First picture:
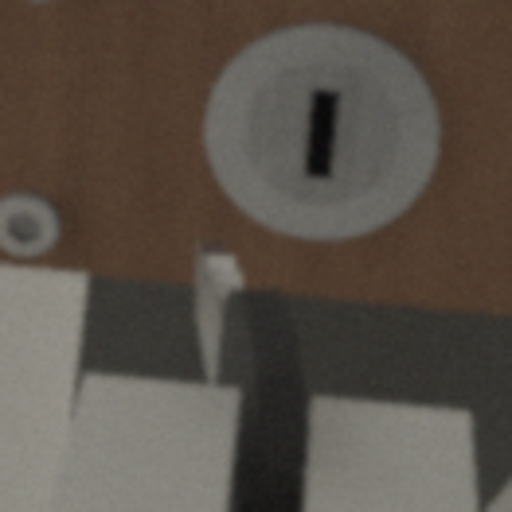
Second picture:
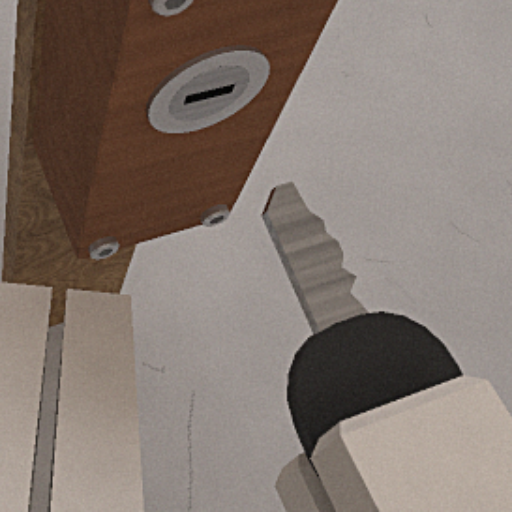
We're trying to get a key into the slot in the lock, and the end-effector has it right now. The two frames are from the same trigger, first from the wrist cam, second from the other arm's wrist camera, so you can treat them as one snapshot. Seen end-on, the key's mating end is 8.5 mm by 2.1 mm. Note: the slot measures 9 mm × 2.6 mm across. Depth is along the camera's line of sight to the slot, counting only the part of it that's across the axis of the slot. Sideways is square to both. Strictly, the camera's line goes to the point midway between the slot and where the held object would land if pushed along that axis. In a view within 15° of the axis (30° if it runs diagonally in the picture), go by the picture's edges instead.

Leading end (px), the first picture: (209, 253)
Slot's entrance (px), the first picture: (321, 134)
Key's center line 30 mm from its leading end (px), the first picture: (254, 461)
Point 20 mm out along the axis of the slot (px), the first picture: (314, 231)
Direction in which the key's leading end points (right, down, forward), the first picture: [-0.12, -0.30, 0.95]
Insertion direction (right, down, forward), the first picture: [0.06, -0.28, 0.96]
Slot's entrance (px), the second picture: (209, 94)
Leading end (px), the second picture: (281, 185)
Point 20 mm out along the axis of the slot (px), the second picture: (266, 196)
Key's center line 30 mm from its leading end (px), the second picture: (381, 403)
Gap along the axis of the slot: 23 mm
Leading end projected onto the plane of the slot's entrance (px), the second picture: (212, 64)
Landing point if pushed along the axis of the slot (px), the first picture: (229, 140)
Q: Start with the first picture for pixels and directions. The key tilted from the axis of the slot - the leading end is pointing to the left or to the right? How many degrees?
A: Left, 10.4 degrees
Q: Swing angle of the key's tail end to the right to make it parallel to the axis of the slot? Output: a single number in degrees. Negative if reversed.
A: -10.4
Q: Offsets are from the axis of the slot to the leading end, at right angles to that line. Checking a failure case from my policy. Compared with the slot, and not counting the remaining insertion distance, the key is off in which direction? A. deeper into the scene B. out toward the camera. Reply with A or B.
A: A
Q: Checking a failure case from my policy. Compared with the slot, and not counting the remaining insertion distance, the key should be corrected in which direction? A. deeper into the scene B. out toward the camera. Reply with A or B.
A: B
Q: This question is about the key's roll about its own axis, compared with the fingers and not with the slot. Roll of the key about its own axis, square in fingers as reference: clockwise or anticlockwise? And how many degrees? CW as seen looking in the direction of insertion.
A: 0.0 degrees
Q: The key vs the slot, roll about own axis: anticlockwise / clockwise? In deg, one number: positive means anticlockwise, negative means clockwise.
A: 0.0
